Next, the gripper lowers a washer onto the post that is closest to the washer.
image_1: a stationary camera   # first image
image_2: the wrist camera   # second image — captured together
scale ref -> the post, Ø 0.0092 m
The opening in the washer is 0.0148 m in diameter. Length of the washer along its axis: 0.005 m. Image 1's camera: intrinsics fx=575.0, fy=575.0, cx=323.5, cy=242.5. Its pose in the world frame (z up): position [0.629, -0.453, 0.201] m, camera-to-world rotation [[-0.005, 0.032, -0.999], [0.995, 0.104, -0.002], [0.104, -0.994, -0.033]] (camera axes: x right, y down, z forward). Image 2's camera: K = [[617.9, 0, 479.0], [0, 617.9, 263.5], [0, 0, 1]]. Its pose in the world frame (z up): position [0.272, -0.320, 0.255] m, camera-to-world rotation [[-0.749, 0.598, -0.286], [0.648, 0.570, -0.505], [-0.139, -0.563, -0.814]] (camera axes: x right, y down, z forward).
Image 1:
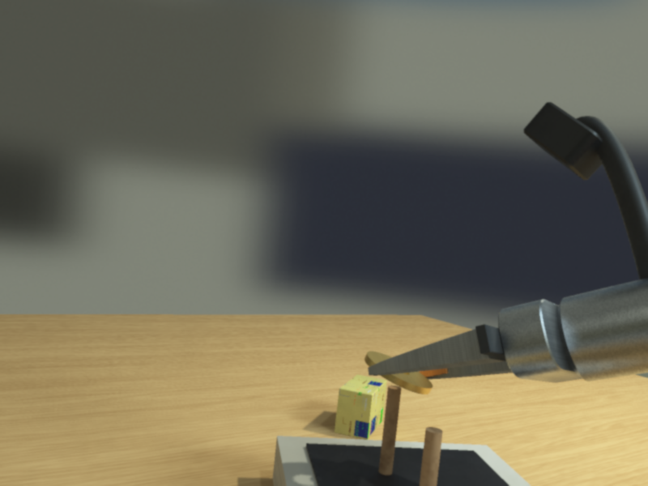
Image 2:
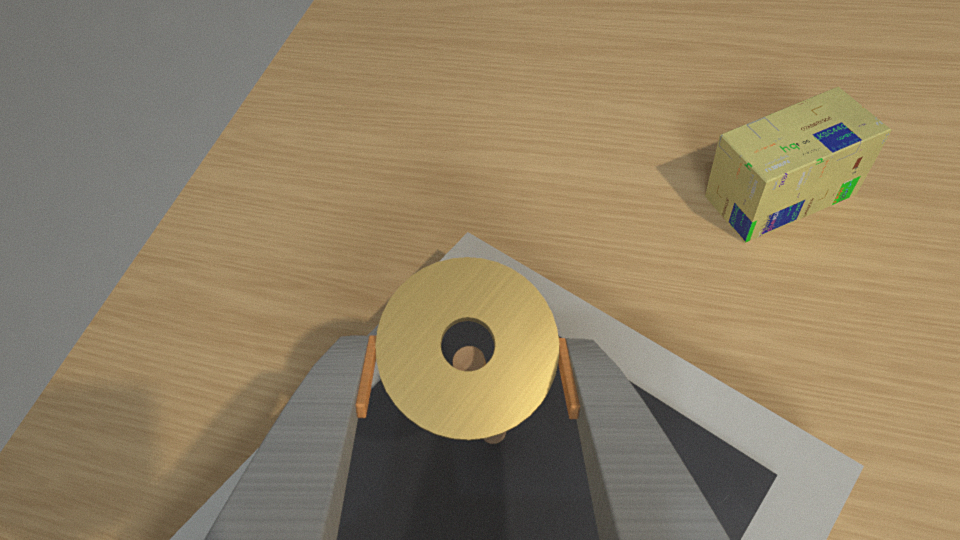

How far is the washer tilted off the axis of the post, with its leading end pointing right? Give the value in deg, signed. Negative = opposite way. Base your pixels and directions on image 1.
-19.4

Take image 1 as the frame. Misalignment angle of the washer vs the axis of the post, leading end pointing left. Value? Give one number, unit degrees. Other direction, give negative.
19.4

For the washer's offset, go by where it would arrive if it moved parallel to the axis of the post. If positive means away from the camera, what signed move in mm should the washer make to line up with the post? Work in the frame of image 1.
-1 mm

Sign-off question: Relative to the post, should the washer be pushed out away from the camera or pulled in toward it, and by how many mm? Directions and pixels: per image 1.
In toward the camera, 1 mm

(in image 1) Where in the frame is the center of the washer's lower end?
(396, 375)

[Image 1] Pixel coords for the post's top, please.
(394, 387)

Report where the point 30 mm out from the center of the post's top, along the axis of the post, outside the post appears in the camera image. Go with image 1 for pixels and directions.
(399, 343)

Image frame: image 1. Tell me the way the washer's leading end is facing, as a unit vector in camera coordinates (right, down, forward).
[-0.42, 0.90, 0.08]

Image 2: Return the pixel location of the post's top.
(468, 360)

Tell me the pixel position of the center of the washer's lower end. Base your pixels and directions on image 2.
(467, 347)

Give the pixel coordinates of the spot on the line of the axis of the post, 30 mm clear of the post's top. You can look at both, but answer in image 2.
(449, 307)

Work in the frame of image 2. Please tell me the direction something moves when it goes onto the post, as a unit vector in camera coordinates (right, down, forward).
[0.14, 0.56, 0.81]

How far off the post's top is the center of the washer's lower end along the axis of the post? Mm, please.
8 mm

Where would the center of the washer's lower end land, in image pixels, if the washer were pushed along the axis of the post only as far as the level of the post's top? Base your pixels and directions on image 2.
(472, 360)

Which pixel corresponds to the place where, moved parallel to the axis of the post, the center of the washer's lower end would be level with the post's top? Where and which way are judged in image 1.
(395, 387)
